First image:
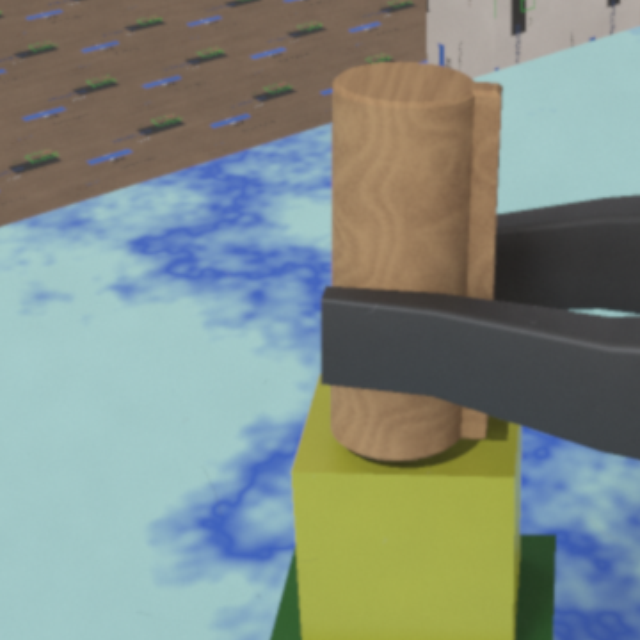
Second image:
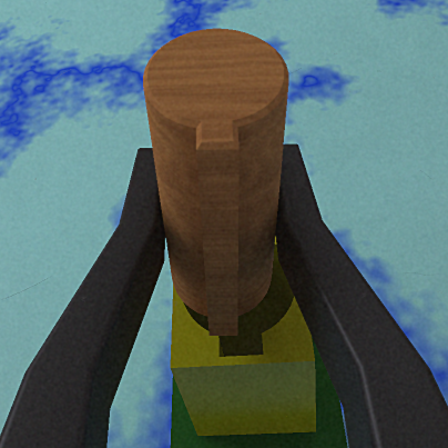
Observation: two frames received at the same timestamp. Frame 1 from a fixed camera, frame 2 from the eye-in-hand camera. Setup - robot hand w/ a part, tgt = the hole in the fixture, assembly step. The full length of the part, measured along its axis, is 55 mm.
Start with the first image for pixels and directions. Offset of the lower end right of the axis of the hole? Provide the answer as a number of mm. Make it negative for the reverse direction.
-2.2

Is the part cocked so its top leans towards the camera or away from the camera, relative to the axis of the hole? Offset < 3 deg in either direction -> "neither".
away

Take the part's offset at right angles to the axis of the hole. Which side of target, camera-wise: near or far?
Near.

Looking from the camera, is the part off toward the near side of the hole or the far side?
Near side
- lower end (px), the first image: (398, 428)
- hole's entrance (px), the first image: (412, 422)
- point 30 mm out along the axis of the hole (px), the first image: (408, 251)
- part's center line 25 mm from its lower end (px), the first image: (401, 278)
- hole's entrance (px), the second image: (237, 281)
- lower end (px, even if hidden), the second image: (221, 271)
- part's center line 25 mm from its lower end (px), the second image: (219, 198)
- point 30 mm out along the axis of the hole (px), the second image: (220, 189)
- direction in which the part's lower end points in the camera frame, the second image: [0.05, 0.72, 0.70]
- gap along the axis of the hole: 1.1 mm
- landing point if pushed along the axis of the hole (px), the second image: (222, 274)
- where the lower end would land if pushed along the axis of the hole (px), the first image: (398, 434)
